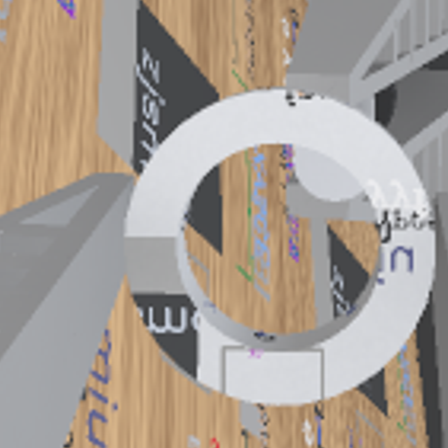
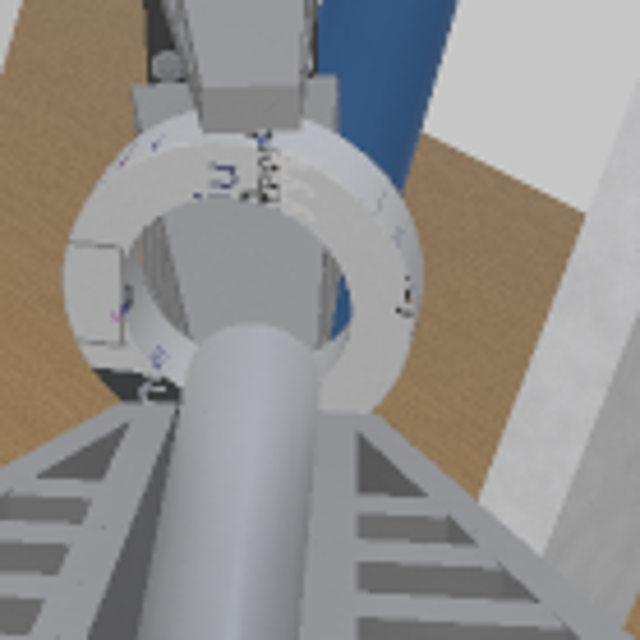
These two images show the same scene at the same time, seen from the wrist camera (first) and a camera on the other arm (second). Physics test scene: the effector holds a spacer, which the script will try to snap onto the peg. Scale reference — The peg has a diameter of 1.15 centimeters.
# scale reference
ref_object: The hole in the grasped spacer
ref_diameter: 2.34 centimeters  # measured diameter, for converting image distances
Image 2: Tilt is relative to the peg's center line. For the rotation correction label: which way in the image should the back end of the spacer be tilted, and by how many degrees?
Left, 7°
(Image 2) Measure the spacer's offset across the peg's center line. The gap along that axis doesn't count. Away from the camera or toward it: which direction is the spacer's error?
Away from the camera.
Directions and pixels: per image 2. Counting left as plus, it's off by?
2.7 mm
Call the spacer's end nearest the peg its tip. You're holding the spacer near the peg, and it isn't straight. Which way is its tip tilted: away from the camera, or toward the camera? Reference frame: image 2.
away
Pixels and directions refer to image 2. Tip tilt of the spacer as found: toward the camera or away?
As found, the tip is tilted 2° away from the camera.
